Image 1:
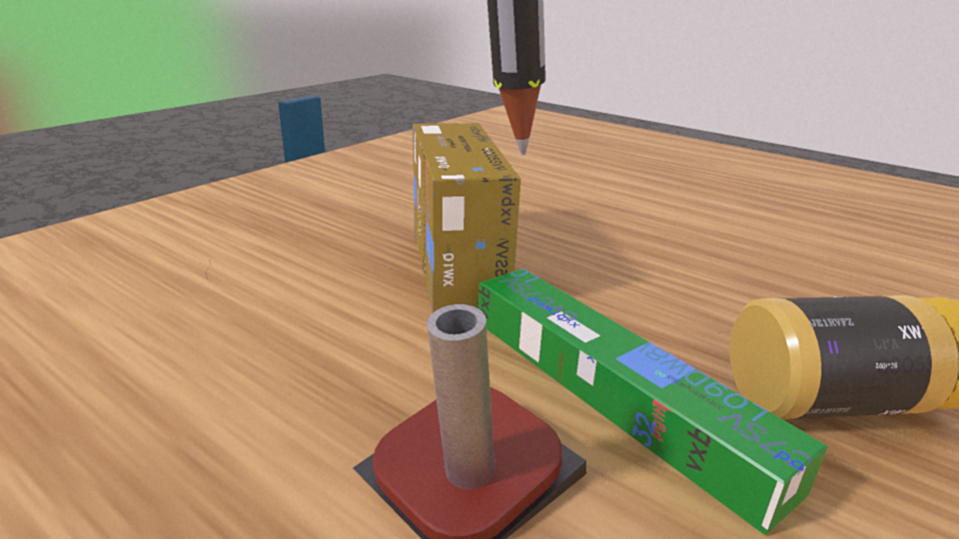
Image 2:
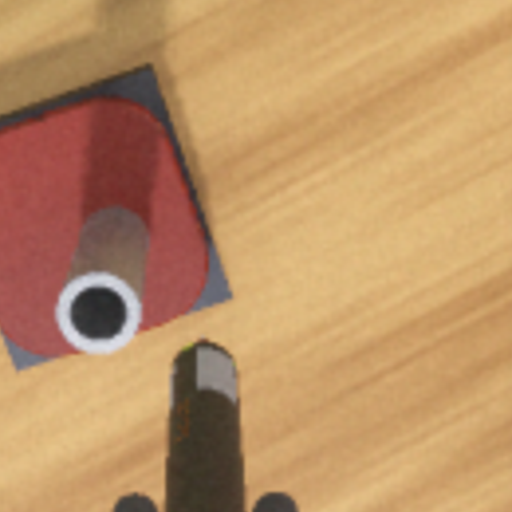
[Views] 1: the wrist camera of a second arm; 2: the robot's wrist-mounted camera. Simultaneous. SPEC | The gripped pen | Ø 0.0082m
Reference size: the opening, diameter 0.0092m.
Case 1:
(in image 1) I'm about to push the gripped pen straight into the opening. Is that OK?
No. Move the gripped pen 14.5 mm left and 11.6 mm away from the camera. Then guide it straight in.
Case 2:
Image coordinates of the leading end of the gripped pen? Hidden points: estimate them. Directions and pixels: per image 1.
(523, 154)
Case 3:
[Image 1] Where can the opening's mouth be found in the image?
(456, 321)
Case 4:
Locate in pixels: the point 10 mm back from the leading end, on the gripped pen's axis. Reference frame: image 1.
(520, 94)
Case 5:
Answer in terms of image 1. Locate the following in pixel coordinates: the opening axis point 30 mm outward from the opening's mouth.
(444, 197)
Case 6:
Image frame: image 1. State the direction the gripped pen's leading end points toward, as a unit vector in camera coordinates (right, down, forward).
[0.09, 0.84, 0.54]
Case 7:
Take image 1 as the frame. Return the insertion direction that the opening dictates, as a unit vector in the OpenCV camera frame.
[0.06, 0.85, 0.53]
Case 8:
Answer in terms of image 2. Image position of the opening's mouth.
(98, 313)
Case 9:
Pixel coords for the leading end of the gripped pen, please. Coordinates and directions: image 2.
(203, 339)
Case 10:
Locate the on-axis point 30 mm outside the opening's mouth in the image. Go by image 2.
(85, 374)
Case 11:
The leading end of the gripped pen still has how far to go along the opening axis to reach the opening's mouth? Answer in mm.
42.5 mm
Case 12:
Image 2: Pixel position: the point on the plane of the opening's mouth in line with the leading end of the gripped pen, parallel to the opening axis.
(202, 258)
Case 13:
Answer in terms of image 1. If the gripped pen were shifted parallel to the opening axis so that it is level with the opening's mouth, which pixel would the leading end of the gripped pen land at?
(526, 352)
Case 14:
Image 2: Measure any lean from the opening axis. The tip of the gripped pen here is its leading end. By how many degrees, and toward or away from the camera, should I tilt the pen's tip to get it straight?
2 degrees, away from the camera.
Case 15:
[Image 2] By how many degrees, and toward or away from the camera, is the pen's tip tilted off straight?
2 degrees, toward the camera.
